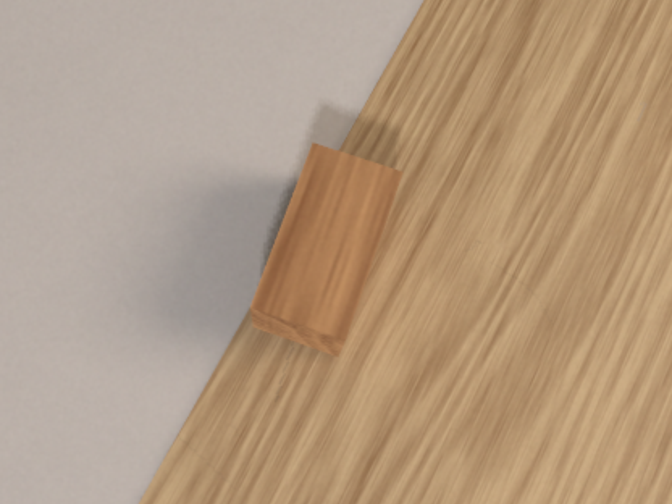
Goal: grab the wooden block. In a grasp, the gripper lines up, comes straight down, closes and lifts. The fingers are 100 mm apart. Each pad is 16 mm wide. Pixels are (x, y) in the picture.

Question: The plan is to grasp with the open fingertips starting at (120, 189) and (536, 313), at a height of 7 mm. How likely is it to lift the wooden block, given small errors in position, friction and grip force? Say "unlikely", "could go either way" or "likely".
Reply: likely
